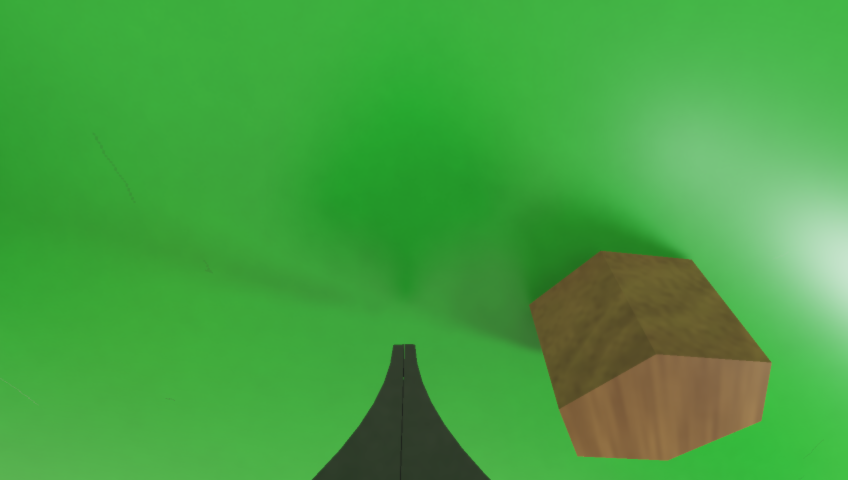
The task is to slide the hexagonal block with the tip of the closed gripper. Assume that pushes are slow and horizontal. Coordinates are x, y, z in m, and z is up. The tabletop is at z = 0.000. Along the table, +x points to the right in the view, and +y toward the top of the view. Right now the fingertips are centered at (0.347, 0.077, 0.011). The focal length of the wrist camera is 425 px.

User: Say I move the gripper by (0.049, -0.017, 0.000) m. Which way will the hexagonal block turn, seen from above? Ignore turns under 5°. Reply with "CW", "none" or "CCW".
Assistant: CCW
